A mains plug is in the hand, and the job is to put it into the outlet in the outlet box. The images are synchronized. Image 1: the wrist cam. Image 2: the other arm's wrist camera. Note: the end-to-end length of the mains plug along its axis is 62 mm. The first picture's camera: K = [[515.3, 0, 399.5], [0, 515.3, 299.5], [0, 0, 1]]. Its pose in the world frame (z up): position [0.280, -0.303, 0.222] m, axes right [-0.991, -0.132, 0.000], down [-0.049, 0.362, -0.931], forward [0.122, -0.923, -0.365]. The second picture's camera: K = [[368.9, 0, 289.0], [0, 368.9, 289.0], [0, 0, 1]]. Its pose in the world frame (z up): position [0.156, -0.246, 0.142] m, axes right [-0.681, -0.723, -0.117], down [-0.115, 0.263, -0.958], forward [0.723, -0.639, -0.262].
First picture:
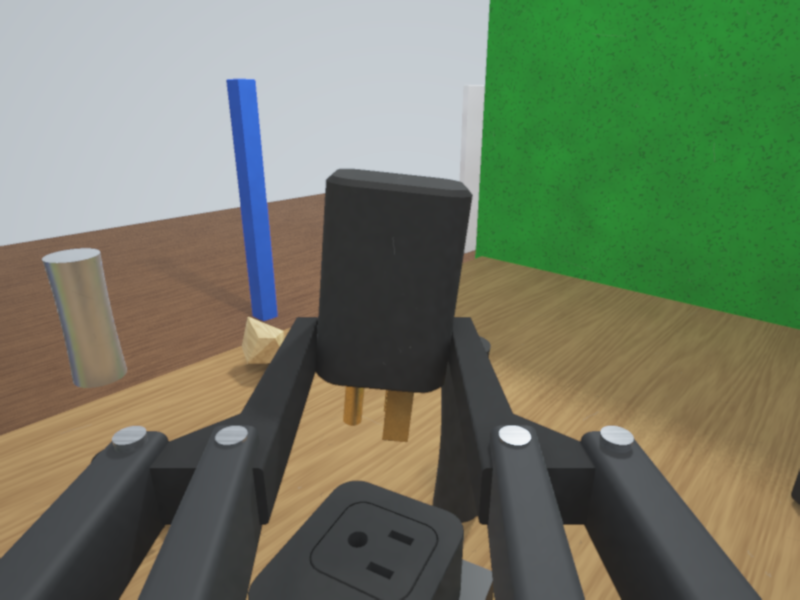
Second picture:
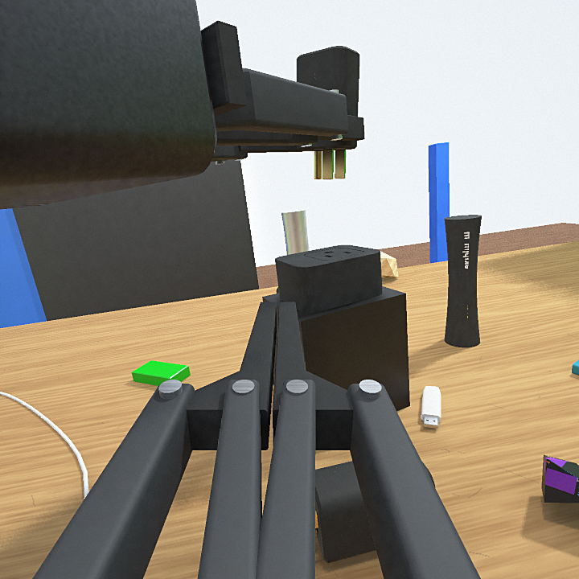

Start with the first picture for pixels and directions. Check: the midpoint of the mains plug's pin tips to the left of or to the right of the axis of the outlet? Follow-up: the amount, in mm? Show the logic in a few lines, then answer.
Leading end at [375, 423], outlet at [375, 546]
Gap along the axis ≈ 43.4 mm
Pushed straight in, it lands at [377, 551]
Its miss has a component of 2.3 px to the right
Scale that way ≈ 3.48 px/mm
Offset = 2.3 / 3.48 = 0.7 mm
Answer: Right, 0.7 mm
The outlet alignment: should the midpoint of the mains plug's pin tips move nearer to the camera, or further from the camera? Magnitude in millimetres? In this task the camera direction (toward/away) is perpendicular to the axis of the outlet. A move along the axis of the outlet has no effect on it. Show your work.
The first picture: leading end at [375, 423], outlet at [375, 546]
The second picture: leading end at [326, 179], outlet at [333, 253]
Let g be the gap along the axis, d the offset away from the first picture's camera, and s the offset to the right in the first picture
s ≈ 0.7 mm
In the first picture it looks 28.3 mm out along the axis: 0.68 g + 0.73 d = 28.3
In the second picture it looks 42.4 mm out along the axis: 0.98 g + 0.16 d - 0.09 s = 42.4
Solving: g = 43.6 mm, d = -1.9 mm
Answer: Further, 1.9 mm
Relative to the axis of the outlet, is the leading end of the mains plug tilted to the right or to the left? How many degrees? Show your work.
Leading end at [375, 423]
50 mm back along its center line: [394, 232]
If it were straight, that would be at [371, 232]
The difference has a component of 23.7 px to the right
At about 4.51 px/mm, that's 23.7 / 4.51 = 5.3 mm
Its top leans asin(5.3 / 50) = 6° that way, so its leading end points to the left
Answer: Left, 6°
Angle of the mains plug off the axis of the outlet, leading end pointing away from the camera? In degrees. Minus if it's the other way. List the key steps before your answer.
If it were straight, the mains plug would be seen about 55° from end-on
It's seen about 57° from end-on
Its top leans 57 - 55 = 2° further from the camera, so its leading end points nearer to the camera
Answer: -2
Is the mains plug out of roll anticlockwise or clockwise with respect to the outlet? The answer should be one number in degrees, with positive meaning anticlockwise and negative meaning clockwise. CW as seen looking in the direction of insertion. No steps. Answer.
27
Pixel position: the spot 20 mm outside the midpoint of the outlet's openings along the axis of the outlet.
[374, 491]
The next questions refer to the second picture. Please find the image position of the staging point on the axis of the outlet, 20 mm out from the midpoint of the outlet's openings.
[330, 220]
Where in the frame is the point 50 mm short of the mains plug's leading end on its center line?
[327, 80]
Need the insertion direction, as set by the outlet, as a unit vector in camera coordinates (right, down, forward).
[0.12, 0.96, 0.26]
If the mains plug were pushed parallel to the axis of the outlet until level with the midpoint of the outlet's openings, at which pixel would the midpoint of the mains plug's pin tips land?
[332, 254]
